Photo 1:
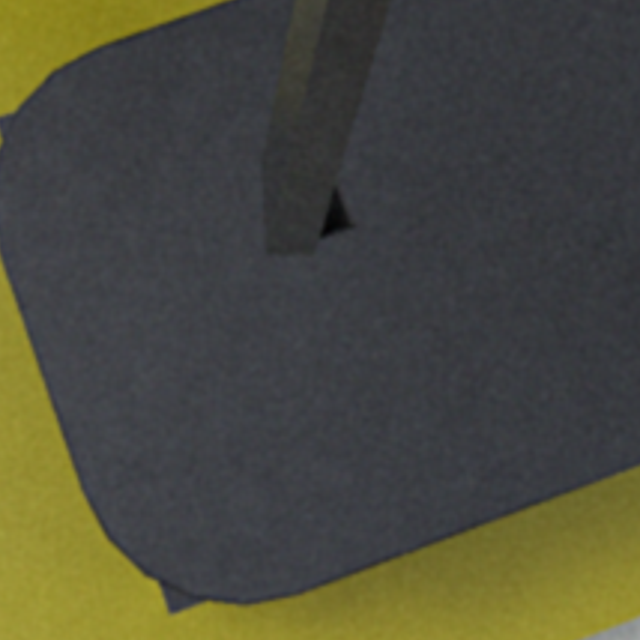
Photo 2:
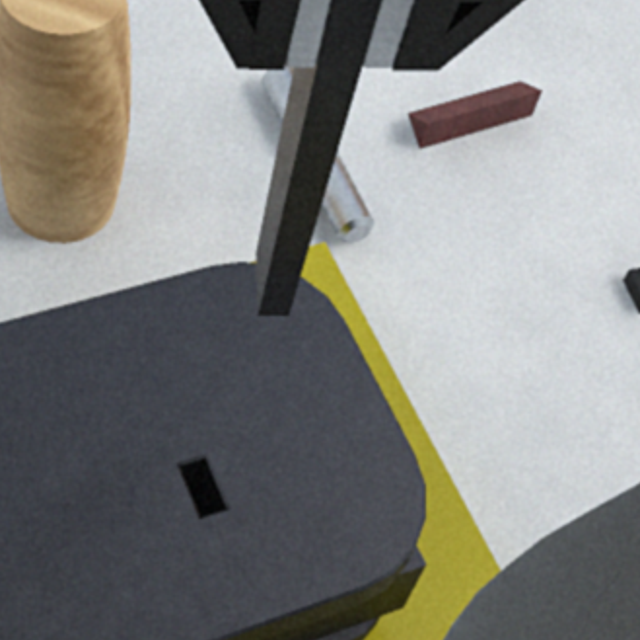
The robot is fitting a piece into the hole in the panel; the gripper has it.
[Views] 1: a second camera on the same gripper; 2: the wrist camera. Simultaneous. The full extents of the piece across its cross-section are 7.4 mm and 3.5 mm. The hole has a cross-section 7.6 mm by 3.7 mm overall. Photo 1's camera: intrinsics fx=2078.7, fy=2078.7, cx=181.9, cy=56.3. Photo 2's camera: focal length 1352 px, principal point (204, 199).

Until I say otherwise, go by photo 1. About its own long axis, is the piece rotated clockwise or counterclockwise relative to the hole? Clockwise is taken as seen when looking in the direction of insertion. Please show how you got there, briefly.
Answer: Across its tip, its midline runs from (263, 207) to (311, 207)
Matched to the hole, that would run from (265, 214) to (309, 199)
So it's rolled about 19° clockwise
Answer: clockwise

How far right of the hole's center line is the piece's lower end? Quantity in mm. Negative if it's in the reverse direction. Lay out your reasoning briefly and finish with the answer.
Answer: Tip at (287, 207), hole at (316, 191)
Gap along the axis ≈ 36.3 mm
Pushed straight in, it lands at (266, 263)
Its miss has a component of 51.0 px left
Scale that way ≈ 11.18 px/mm
Offset = 51.0 / 11.18 = 4.6 mm
Answer: -4.6

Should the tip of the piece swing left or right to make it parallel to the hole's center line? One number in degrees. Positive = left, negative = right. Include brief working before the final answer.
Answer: Tip at (287, 207)
30 mm back along its center line: (334, 24)
If it were straight, that would be at (313, 135)
The difference has a component of 23.2 px right
At about 17.1 px/mm, that's 23.2 / 17.1 = 1.4 mm
Its rear end leans asin(1.4 / 30) = 3° that way, so its tip points left
Answer: -3

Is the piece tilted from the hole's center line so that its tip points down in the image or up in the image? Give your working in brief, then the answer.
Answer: Tip at (287, 207)
30 mm back along its center line: (334, 24)
If it were straight, that would be at (313, 135)
The difference has a component of 114.1 px up in the image
At about 16.76 px/mm, that's 114.1 / 16.76 = 6.8 mm
Its rear end leans asin(6.8 / 30) = 13° that way, so its tip points down in the image
Answer: down

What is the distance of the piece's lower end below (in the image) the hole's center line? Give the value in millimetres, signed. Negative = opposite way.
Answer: 6.5

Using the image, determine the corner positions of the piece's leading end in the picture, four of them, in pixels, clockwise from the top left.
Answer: (261, 159), (308, 159), (313, 255), (265, 255)

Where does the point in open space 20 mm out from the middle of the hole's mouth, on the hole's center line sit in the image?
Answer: (333, 155)

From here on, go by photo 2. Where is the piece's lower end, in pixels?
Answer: (271, 284)

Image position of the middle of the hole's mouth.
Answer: (203, 485)

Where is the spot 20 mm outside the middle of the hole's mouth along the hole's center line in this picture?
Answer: (218, 408)

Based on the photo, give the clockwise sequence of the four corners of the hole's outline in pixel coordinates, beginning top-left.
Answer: (179, 464), (205, 456), (227, 507), (200, 516)

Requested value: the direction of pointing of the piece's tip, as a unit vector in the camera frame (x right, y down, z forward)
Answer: [-0.05, 0.43, 0.90]

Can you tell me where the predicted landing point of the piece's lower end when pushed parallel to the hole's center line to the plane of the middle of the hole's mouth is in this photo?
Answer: (236, 441)
